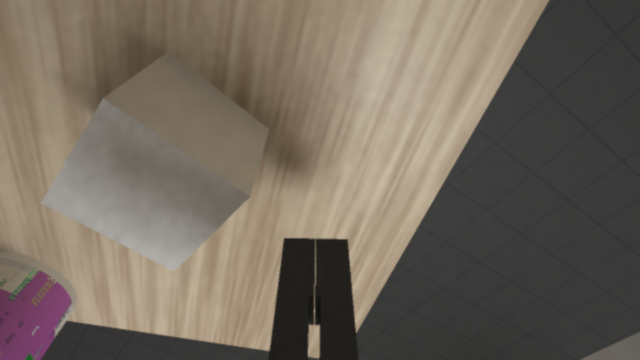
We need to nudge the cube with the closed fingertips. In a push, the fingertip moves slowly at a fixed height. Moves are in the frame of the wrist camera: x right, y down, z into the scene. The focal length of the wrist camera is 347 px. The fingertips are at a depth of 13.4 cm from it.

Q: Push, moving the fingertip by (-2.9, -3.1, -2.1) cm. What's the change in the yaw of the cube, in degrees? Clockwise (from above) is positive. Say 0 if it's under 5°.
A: -30
